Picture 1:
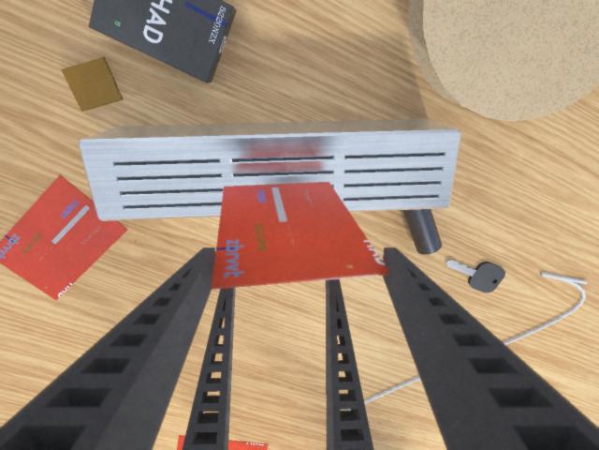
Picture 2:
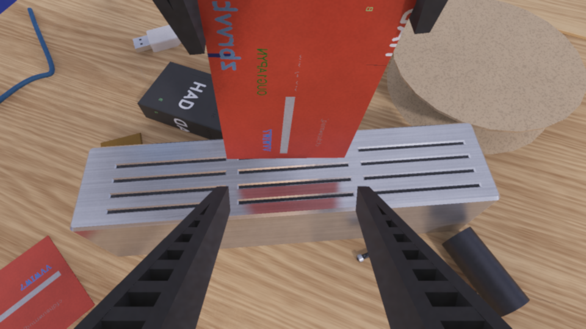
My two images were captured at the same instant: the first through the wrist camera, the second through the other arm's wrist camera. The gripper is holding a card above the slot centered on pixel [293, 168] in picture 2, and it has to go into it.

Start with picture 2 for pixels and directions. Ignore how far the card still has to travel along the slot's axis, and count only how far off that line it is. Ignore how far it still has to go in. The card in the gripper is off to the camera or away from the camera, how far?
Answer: To the camera, 2 mm.

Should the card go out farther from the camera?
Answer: Yes

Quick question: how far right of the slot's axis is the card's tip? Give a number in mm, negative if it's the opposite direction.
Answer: -3

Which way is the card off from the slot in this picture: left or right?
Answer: left

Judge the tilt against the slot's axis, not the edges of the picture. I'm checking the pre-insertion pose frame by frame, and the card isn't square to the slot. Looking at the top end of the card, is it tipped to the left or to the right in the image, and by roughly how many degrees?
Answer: To the right, about 5°

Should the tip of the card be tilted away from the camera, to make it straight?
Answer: No

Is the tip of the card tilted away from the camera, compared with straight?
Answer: Yes

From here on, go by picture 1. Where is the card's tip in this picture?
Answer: [277, 184]

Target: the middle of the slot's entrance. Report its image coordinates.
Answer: [283, 174]

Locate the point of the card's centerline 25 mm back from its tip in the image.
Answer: [282, 203]

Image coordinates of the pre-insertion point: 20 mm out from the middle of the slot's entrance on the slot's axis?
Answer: [284, 185]

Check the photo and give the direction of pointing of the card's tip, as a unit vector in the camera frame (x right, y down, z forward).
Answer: [-0.15, -0.43, 0.89]

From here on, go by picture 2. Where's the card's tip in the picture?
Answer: [286, 157]

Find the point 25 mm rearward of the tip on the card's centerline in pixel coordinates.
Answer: [290, 127]

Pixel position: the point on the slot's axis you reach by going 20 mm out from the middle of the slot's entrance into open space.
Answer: [293, 146]

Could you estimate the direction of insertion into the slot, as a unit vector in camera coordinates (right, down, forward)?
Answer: [0.01, 0.49, 0.87]

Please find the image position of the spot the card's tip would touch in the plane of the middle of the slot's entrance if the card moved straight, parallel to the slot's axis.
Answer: [287, 171]

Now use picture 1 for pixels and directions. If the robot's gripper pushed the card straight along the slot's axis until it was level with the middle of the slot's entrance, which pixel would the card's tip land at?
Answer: [277, 177]
